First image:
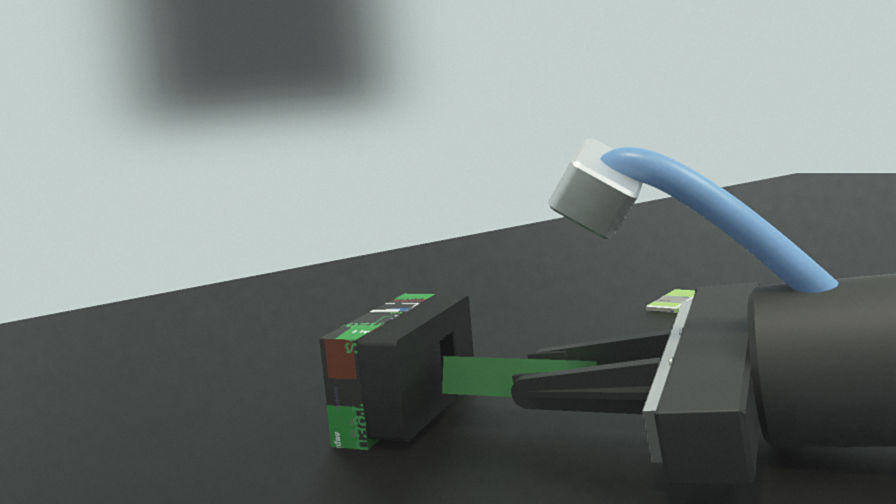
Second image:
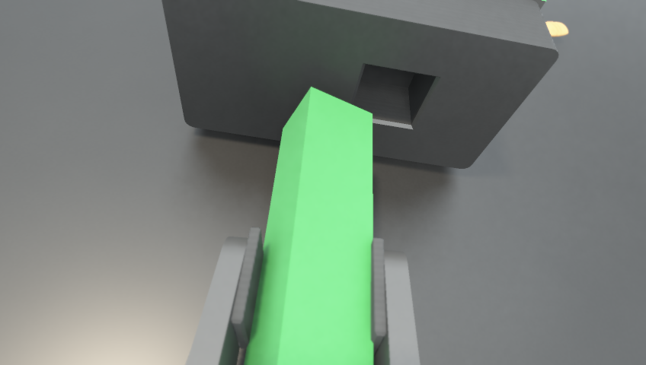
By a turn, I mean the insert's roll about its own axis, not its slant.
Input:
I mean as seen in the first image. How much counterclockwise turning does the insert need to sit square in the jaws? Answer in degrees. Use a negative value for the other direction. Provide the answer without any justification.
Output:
25
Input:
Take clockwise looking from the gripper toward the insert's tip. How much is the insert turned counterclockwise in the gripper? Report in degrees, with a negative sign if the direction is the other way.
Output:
-25
